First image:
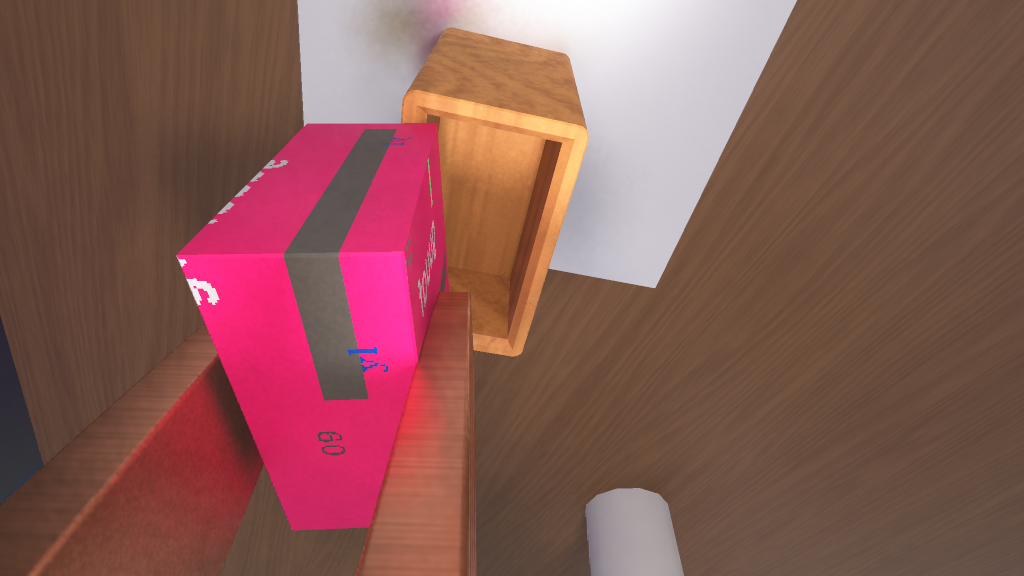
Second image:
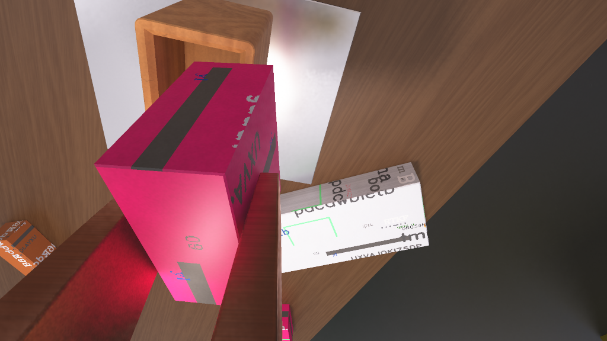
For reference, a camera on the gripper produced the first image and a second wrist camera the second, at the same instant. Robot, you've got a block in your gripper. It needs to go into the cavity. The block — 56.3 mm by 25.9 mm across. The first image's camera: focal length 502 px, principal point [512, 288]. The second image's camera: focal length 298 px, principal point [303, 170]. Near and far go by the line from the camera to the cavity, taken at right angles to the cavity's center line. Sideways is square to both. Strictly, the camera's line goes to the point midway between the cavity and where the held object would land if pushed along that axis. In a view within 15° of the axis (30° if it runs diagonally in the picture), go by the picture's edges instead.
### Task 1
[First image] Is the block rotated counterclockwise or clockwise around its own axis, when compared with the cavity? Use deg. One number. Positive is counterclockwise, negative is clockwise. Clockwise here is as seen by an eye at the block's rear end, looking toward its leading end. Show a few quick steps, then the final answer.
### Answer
Across its leading end, its midline runs from [334, 245] to [446, 243]
Matched to the cavity, that would run from [333, 236] to [445, 253]
So it's rolled about 11° counterclockwise
Answer: 11
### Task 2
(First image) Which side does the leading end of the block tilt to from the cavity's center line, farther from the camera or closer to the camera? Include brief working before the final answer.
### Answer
Leading end at [390, 244]
50 mm back along its center line: [340, 406]
If it were straight, that would be at [320, 422]
The difference has a component of 18.0 px closer to the camera
At about 3.91 px/mm, that's 18.0 / 3.91 = 4.6 mm
Its rear end leans asin(4.6 / 50) = 5° that way, so its leading end points farther from the camera
Answer: farther
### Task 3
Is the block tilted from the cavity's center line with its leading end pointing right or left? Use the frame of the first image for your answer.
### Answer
left
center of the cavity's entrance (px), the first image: [472, 249]
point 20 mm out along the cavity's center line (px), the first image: [464, 302]
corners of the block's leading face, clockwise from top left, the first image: [307, 123], [437, 122], [452, 336], [354, 339]
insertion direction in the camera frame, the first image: [0.03, -0.62, 0.79]
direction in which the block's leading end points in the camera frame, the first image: [-0.05, -0.56, 0.83]
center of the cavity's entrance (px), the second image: [196, 123]
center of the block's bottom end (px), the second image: [244, 135]
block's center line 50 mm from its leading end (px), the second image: [197, 244]
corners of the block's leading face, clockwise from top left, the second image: [194, 60], [273, 64], [280, 189], [223, 185]
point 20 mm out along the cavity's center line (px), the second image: [178, 152]
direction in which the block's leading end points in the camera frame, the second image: [0.10, -0.65, 0.75]
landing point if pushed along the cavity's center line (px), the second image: [245, 131]
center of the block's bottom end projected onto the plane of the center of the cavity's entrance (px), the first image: [393, 237]
